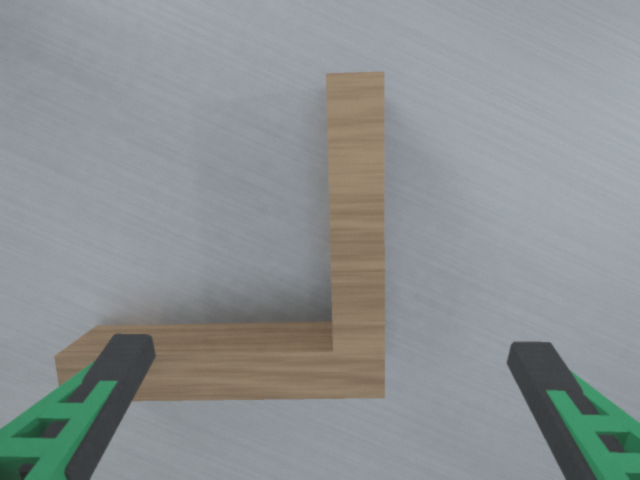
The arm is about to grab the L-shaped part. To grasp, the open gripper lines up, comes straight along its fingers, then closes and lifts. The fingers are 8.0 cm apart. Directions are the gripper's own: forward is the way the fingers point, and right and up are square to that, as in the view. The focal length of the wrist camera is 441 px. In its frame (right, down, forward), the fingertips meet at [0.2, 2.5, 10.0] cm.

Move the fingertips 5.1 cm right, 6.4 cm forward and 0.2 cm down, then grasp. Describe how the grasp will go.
A finger hits the L-shaped part on the way in.
